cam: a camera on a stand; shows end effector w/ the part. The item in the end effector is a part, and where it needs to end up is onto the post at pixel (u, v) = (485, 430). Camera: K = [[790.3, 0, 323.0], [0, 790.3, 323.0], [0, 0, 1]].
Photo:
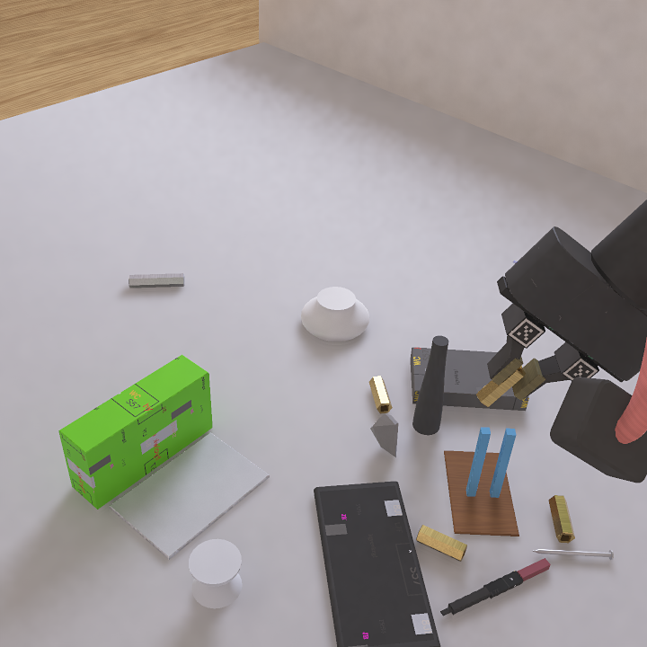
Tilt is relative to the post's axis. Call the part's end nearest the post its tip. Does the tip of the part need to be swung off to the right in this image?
Yes.

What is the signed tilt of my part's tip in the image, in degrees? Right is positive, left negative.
-32°

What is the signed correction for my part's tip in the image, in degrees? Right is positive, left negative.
32°

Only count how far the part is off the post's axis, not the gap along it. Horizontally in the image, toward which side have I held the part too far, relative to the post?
The left.

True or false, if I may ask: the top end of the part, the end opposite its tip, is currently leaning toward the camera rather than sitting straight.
False

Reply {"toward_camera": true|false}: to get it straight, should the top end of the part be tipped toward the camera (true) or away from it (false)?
{"toward_camera": true}
